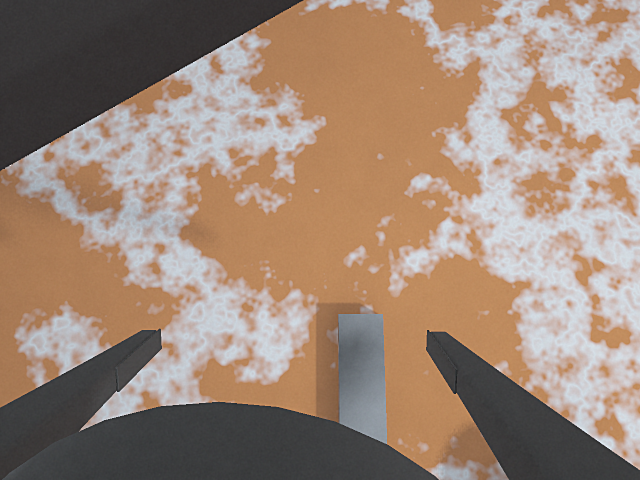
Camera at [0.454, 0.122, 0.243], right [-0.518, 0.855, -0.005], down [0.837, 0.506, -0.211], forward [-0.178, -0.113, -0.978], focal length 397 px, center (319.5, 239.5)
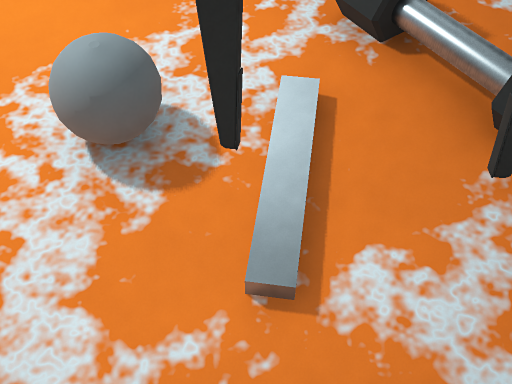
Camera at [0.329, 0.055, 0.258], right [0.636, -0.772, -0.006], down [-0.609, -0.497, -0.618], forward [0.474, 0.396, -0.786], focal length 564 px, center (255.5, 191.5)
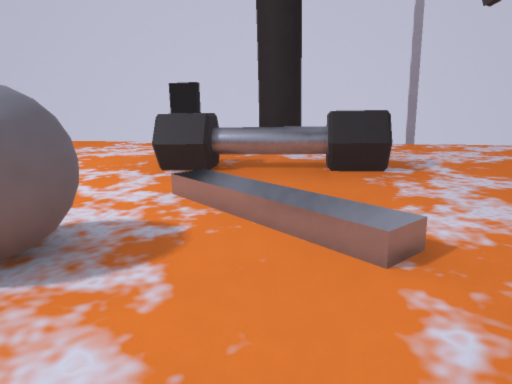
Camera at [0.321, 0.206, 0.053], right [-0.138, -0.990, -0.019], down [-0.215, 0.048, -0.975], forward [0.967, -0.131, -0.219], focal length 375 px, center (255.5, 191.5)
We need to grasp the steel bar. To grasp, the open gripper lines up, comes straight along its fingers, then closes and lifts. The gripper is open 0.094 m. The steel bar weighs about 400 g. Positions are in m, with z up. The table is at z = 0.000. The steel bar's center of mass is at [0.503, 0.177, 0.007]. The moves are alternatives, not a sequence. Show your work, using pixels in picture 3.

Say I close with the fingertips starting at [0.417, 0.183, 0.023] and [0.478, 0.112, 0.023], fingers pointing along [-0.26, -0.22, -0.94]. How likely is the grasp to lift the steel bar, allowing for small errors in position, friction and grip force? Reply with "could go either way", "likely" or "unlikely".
Open fingertips: [293, 220] and [413, 172]
Their height above the table: 0.023 m
Way in: clear.
Between the pads: nothing. They close 0.009 m short of it.
Answer: unlikely

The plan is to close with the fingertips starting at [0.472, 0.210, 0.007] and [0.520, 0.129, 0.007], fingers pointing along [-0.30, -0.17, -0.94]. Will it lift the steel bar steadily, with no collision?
Open fingertips: [199, 223] and [344, 190]
Their height above the table: 0.007 m
Way in: clear.
The fingers overlap it by 0.008 m from their tips.
Width at the pads: 0.025 m
Once gripped, the pads press on it head-on.
Weight: about 400 g
Center of mass: [264, 202]
The pads can hold that.
Answer: Yes

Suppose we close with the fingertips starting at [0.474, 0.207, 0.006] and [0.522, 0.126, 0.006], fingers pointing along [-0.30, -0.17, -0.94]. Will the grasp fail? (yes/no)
Open fingertips: [204, 223] and [347, 190]
Their height above the table: 0.006 m
Way in: clear.
The fingers overlap it by 0.009 m from their tips.
Width at the pads: 0.024 m
Once gripped, the pads press on it head-on.
Weight: about 400 g
Center of mass: [264, 202]
The pads can hold that.
Answer: no

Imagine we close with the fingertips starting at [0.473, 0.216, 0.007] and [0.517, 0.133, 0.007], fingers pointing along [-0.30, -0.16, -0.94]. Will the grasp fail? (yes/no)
Open fingertips: [183, 223] and [339, 191]
Their height above the table: 0.007 m
Way in: clear.
The fingers overlap it by 0.008 m from their tips.
Width at the pads: 0.025 m
Once gripped, the pads press on it head-on.
Weight: about 400 g
Center of mass: [264, 202]
The pads can hold that.
Answer: no

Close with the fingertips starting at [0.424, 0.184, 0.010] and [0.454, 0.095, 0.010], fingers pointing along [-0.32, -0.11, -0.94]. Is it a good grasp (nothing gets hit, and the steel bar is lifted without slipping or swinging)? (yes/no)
Open fingertips: [285, 256] and [484, 212]
Their height above the table: 0.010 m
Way in: clear.
The fingers overlap it by 0.005 m from their tips.
Width at the pads: 0.026 m
Once gripped, the pads press on it about 5° from head-on.
Weight: about 400 g
Center of mass: [264, 202]
That's more twist than the pads can resist.
Answer: no
